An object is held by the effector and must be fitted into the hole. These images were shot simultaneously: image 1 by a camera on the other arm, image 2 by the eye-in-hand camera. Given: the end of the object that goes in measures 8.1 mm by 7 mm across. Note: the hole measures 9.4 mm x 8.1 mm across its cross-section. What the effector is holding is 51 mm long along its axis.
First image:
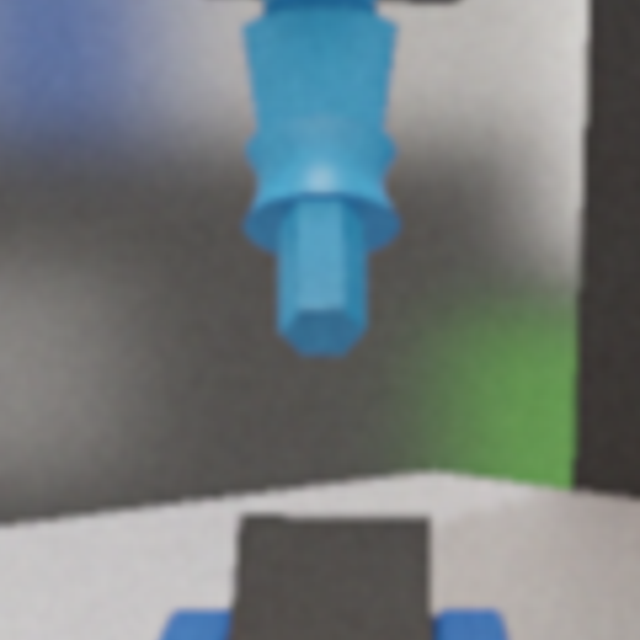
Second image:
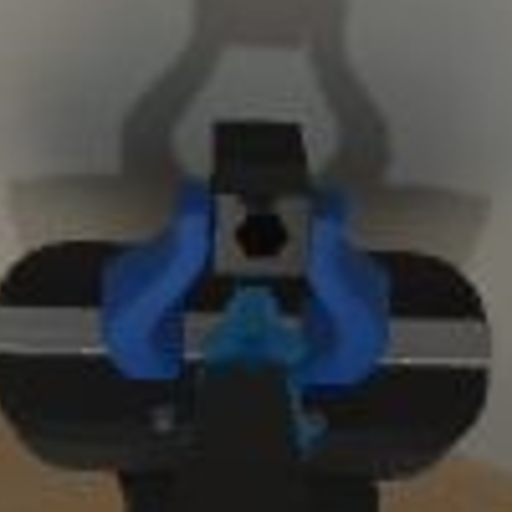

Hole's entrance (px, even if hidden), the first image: (339, 556)
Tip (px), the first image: (323, 332)
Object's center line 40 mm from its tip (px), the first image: (319, 34)
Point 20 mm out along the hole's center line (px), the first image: (346, 370)
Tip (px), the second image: (252, 307)
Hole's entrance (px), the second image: (262, 235)
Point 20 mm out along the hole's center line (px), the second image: (267, 289)
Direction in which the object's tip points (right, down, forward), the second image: [0.04, -0.41, 0.91]
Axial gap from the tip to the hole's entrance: 23.3 mm
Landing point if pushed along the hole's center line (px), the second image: (247, 243)
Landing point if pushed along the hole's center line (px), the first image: (312, 547)
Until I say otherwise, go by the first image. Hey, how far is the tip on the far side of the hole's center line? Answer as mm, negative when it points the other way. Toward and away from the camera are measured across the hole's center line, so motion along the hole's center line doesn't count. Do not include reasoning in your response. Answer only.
-1.3
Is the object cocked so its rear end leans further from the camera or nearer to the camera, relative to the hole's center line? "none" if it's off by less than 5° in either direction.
none
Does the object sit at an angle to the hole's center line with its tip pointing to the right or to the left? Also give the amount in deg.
Right, 2.7°
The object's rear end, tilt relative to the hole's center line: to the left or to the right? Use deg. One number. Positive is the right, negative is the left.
-2.7
